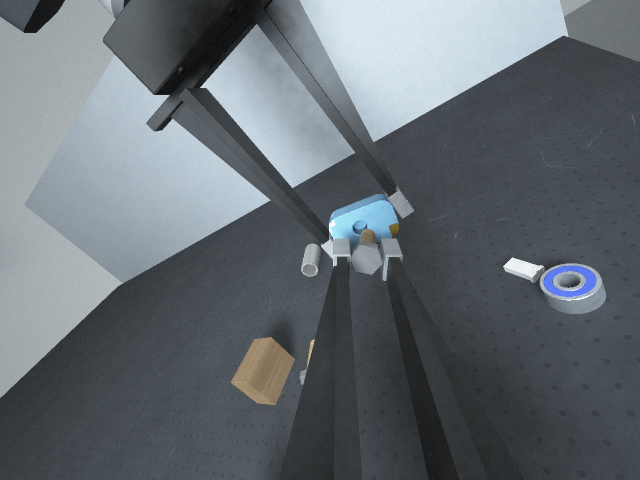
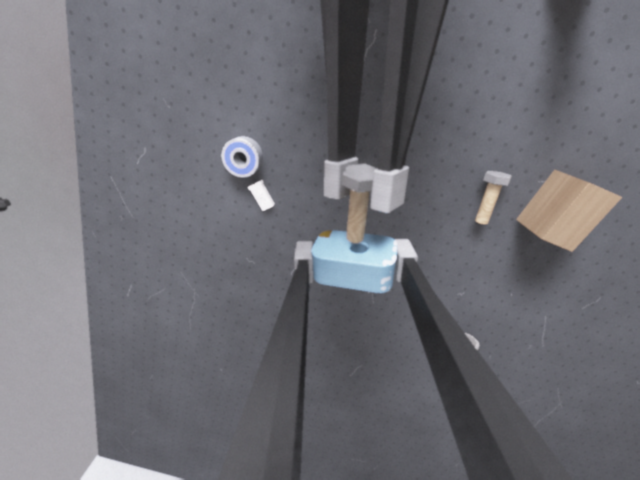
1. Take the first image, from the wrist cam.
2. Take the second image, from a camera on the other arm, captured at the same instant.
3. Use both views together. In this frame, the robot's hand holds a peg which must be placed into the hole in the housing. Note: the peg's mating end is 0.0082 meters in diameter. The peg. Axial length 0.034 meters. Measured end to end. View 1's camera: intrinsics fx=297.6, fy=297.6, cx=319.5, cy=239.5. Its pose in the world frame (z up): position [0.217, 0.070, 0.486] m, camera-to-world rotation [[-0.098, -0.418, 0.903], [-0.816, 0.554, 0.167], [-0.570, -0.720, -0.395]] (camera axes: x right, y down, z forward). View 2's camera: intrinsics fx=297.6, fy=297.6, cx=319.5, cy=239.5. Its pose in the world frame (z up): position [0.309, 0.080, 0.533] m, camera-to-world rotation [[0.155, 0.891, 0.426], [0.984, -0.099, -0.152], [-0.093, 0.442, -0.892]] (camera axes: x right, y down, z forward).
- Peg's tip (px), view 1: (367, 235)
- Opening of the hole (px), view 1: (360, 228)
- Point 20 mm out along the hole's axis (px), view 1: (361, 241)
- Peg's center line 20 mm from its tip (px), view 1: (366, 248)
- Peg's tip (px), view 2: (354, 237)
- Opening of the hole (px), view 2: (358, 247)
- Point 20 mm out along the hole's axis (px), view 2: (359, 209)
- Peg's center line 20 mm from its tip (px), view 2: (359, 201)
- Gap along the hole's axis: 2 mm
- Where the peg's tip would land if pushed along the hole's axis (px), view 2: (354, 240)
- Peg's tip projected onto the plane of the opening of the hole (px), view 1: (367, 234)
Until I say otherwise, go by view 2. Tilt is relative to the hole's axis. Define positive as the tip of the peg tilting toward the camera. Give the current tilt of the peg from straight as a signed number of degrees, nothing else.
-3
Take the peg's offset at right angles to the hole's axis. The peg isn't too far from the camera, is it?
Yes, it is.
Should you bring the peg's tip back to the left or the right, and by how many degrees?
The right, 4°
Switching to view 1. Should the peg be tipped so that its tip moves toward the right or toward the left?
Its tip should move toward the left.
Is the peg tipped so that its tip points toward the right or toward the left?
Its tip points toward the right.
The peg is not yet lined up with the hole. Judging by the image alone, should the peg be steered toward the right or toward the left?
Toward the left
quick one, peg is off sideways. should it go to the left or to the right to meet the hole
to the left
